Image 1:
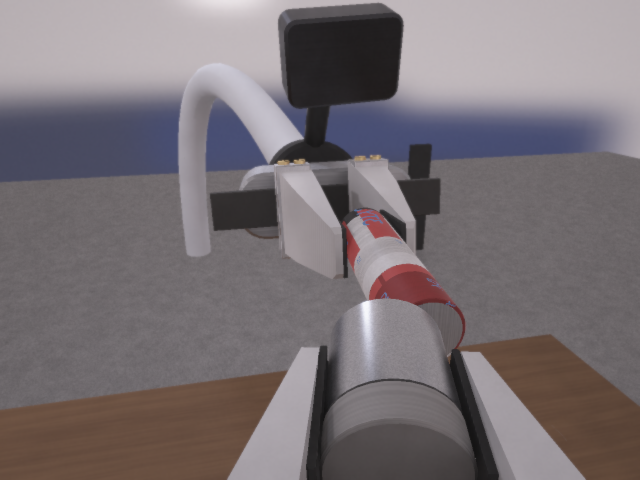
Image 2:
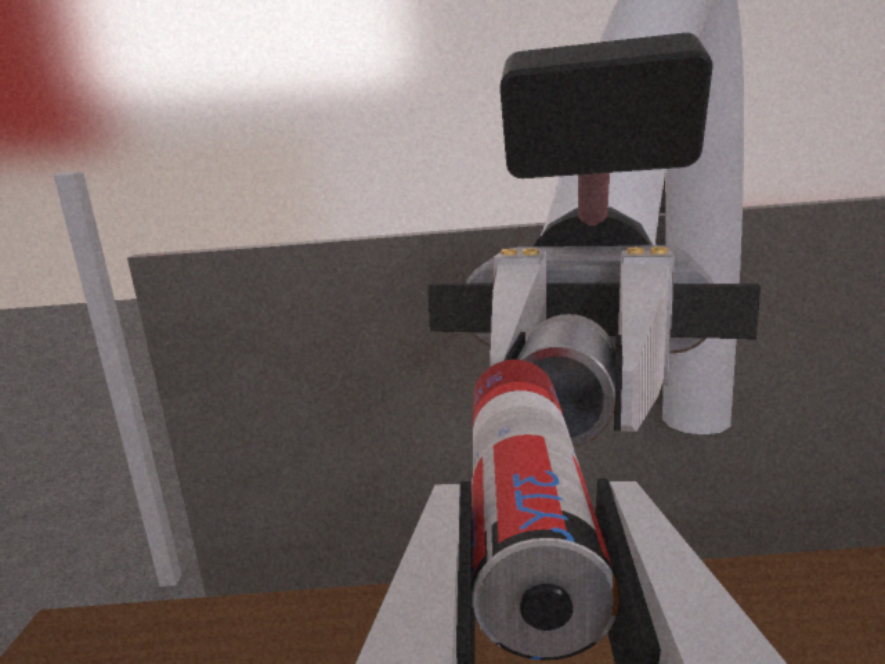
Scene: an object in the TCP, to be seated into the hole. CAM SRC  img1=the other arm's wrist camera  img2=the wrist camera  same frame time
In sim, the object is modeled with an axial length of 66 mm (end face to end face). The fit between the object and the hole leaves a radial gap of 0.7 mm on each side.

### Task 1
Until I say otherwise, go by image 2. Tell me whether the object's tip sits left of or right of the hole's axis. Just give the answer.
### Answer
Left
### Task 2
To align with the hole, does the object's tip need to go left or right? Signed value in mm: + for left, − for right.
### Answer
-9
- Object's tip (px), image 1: x=427, y=334
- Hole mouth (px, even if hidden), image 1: x=385, y=344
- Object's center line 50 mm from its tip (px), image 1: x=373, y=247
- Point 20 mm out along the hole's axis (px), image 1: x=380, y=295
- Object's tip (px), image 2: x=513, y=397
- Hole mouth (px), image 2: x=558, y=398
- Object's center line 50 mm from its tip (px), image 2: x=534, y=530
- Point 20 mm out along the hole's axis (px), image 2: x=549, y=433
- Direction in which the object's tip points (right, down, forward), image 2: [0.05, -0.29, 0.96]
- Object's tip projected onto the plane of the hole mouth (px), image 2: x=515, y=392
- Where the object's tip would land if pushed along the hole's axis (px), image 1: x=429, y=342
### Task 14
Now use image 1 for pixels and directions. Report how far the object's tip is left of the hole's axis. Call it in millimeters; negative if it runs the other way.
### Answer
-10
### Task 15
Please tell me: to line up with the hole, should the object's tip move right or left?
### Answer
Left
